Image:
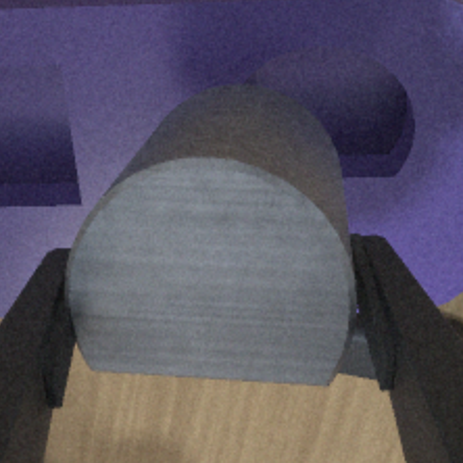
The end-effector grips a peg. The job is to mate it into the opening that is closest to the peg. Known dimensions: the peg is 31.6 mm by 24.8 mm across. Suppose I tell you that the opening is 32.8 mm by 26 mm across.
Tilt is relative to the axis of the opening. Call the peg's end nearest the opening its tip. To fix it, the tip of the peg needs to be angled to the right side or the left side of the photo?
It needs to be angled to the left side.
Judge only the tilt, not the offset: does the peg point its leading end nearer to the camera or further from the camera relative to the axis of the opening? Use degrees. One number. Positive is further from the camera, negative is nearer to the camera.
15
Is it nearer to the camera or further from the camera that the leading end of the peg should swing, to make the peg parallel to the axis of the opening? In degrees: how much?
Nearer, 15°
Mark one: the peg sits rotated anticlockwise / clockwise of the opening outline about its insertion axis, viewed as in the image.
clockwise
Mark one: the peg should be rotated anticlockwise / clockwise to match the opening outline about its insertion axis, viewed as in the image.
anticlockwise
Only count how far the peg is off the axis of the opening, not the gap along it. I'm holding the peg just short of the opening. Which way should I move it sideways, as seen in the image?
Right.
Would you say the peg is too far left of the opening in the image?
Yes
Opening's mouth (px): (320, 131)
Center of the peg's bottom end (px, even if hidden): (241, 181)
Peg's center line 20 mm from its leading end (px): (227, 233)
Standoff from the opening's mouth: 14 mm
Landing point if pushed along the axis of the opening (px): (244, 135)
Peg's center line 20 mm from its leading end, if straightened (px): (237, 268)
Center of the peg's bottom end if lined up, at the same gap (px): (326, 177)
